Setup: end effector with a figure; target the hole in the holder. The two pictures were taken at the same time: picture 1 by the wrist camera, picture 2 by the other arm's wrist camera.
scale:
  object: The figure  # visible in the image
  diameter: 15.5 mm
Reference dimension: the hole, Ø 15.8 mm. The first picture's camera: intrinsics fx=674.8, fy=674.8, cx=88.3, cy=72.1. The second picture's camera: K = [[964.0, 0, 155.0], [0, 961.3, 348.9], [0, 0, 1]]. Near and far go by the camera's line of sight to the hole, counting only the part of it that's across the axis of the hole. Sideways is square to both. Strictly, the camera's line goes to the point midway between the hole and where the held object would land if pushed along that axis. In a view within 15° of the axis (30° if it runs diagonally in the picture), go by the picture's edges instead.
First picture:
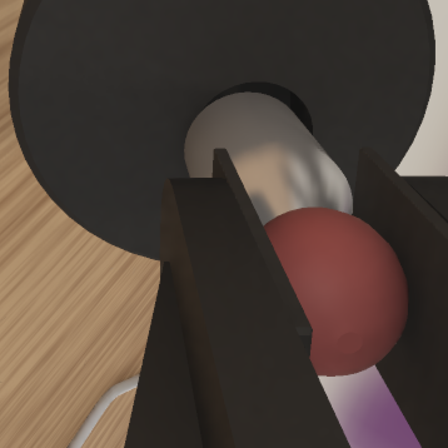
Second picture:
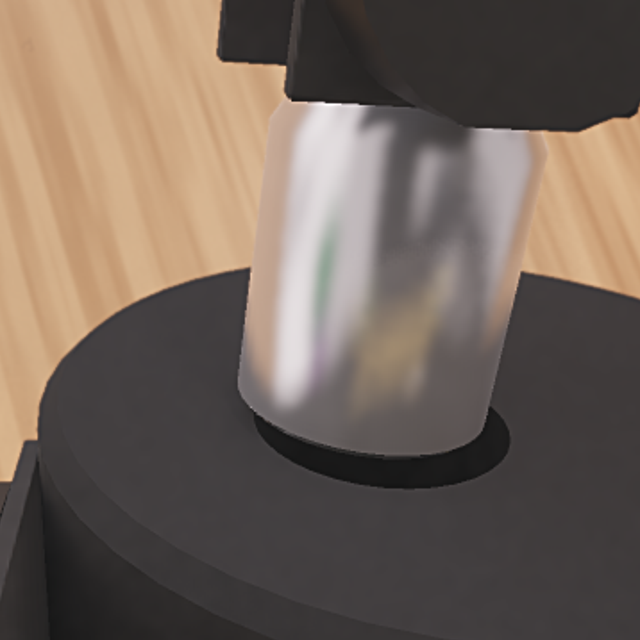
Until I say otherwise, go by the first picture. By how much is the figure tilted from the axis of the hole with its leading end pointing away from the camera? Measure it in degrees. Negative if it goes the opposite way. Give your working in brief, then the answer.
Leading end at (243, 147)
30 mm back along its center line: (318, 285)
If it were straight, that would be at (320, 308)
The difference has a component of 21.3 px nearer to the camera
At about 8.98 px/mm, that's 21.3 / 8.98 = 2.4 mm
Its tail end leans asin(2.4 / 30) = 5° that way, so its leading end points further from the camera
=> 5
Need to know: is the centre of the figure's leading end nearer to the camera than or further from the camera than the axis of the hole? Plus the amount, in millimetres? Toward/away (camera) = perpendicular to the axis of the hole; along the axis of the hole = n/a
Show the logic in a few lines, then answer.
The first picture: leading end at (243, 147), hole at (252, 137)
The second picture: leading end at (357, 402), hole at (378, 420)
Let g be the gap along the axis, d the offset away from the first picture's camera, and s the offset to the right in the first picture
s ≈ -1.6 mm
In the first picture it looks 0.6 mm out along the axis: 0.51 g + 0.86 d + 0.01 s = 0.6
In the second picture it looks 1.0 mm out along the axis: 0.88 g - 0.37 d - 0.29 s = 1.0
Solving: g = 0.7 mm, d = 0.3 mm
=> 0.3 mm further
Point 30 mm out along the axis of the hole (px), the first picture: (332, 293)
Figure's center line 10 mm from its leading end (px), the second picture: (384, 252)
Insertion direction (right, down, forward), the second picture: [0.00, 0.91, 0.42]
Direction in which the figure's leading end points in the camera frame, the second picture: [-0.08, 0.92, 0.39]
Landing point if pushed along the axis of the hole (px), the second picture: (356, 412)
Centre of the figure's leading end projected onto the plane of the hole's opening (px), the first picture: (242, 144)
